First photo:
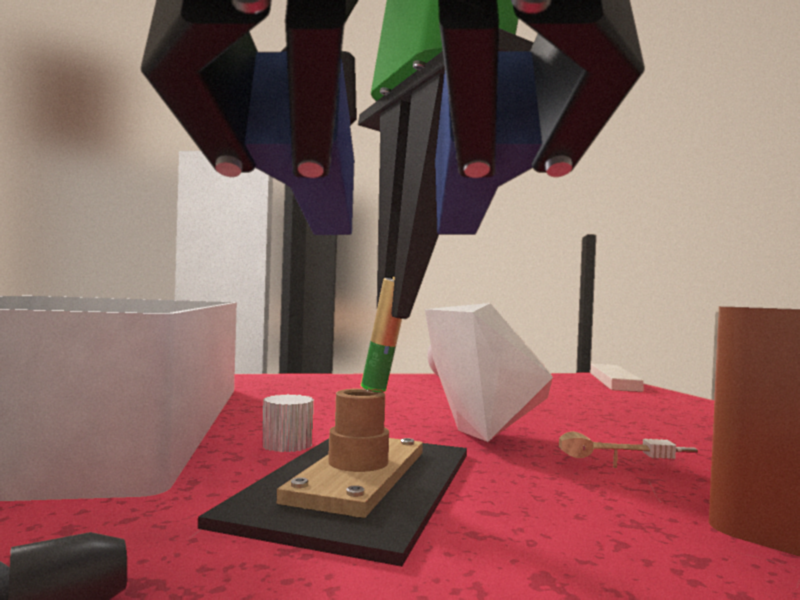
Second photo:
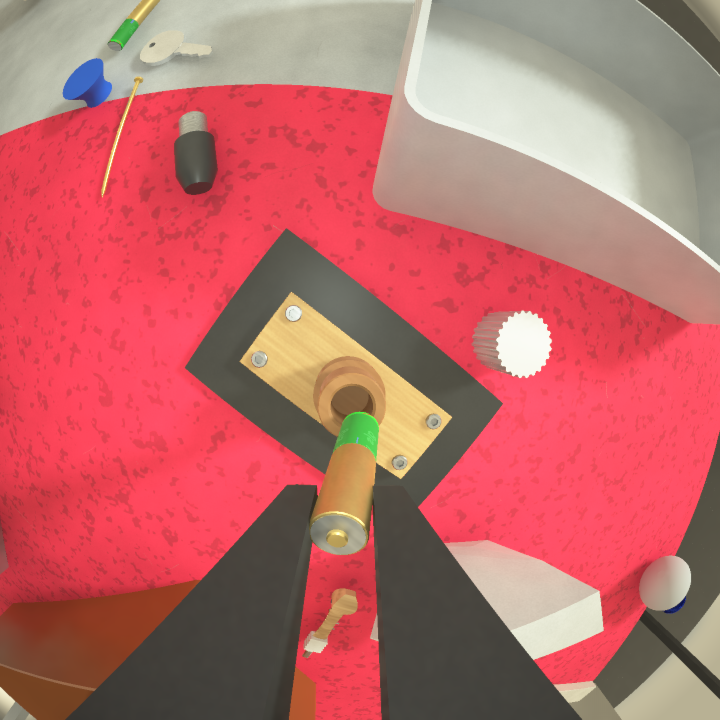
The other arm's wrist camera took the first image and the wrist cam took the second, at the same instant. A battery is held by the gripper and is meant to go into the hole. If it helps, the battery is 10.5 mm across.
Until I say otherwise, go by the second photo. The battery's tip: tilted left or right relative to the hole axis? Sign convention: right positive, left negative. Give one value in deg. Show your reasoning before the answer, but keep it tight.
Tip at (360, 428)
30 mm back along its center line: (347, 490)
If it were straight, that would be at (371, 473)
The difference has a component of 27.7 px left
At about 5.0 px/mm, that's 27.7 / 5.0 = 5.5 mm
Its rear end leans asin(5.5 / 30) = 11° that way, so its tip points right
So: +11

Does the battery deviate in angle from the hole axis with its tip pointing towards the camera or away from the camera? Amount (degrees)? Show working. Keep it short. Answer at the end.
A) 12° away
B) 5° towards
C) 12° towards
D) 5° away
Tip at (360, 428)
30 mm back along its center line: (347, 490)
If it were straight, that would be at (371, 473)
The difference has a component of 12.1 px away from the camera
At about 4.37 px/mm, that's 12.1 / 4.37 = 2.8 mm
Its rear end leans asin(2.8 / 30) = 5° that way, so its tip points towards the camera
So: B

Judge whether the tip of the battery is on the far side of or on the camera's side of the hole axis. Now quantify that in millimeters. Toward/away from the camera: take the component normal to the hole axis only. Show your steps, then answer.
The second photo: tip at (360, 428), hole at (351, 407)
The first photo: tip at (373, 388), hole at (360, 392)
Let g be the gap along the axis, d the offset away from the second photo's camera, and s the offset to the right in the second photo
s ≈ 0.9 mm
In the second photo it looks 6.3 mm out along the axis: 0.25 g + 0.97 d - 0.02 s = 6.3
In the first photo it looks 1.8 mm out along the axis: 0.98 g + 0.09 d + 0.16 s = 1.8
Solving: g = 1.1 mm, d = 6.2 mm
So: far side, 6.2 mm
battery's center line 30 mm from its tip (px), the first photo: (389, 315)
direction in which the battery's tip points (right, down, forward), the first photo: [-0.22, 0.97, 0.12]
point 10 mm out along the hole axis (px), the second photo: (354, 417)
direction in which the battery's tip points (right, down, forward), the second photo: [0.09, -0.22, 0.97]
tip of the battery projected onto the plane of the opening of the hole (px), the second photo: (360, 427)
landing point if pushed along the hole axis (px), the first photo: (373, 391)
